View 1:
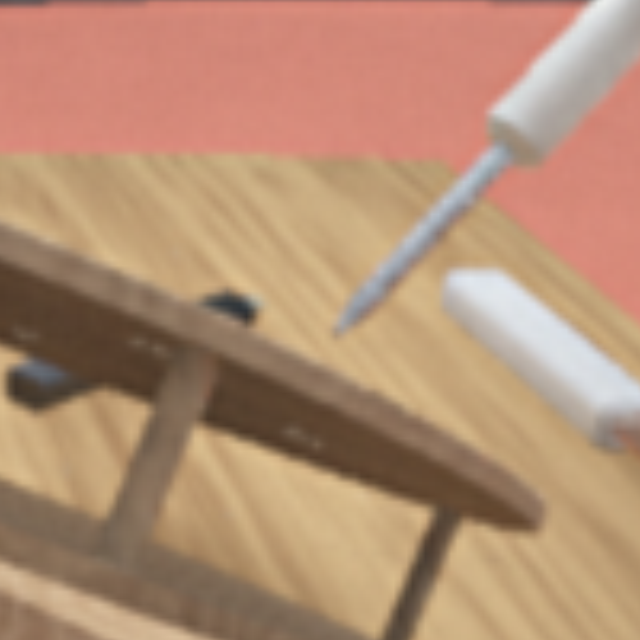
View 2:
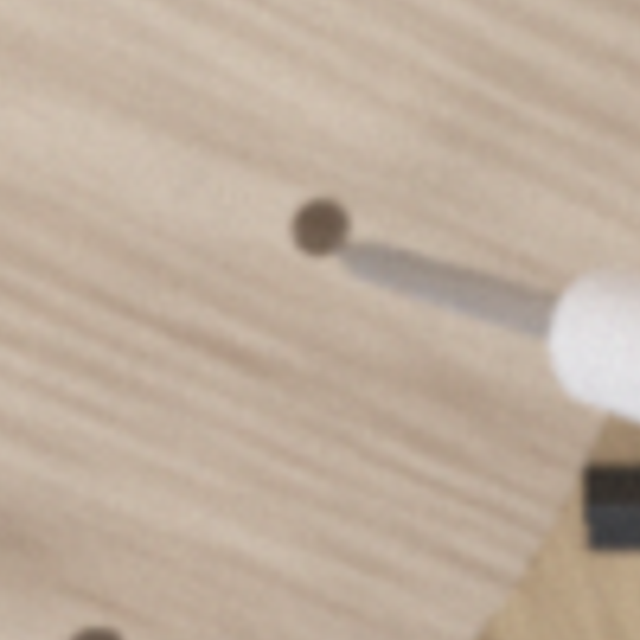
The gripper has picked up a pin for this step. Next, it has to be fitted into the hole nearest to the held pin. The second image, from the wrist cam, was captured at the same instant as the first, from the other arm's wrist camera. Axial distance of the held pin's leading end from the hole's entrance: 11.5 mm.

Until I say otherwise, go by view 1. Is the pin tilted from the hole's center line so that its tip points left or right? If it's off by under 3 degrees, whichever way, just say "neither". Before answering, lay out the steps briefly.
Tip at [332, 337]
50 mm back along its center line: [549, 103]
If it were straight, that would be at [455, 29]
The difference has a component of 115.9 px right
At about 6.75 px/mm, that's 115.9 / 6.75 = 17.2 mm
Its back end leans asin(17.2 / 50) = 20° that way, so its tip points left
Answer: Left

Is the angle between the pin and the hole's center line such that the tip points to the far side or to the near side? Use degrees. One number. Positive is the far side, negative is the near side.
-7
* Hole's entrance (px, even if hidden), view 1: [309, 413]
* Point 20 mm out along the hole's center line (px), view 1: [361, 284]
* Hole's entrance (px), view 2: [321, 227]
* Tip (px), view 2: [333, 250]
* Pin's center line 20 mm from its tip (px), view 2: [450, 286]
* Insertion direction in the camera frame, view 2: [-0.15, -0.14, 0.98]
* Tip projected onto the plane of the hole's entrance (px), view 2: [312, 219]
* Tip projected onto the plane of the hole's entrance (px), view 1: [303, 410]
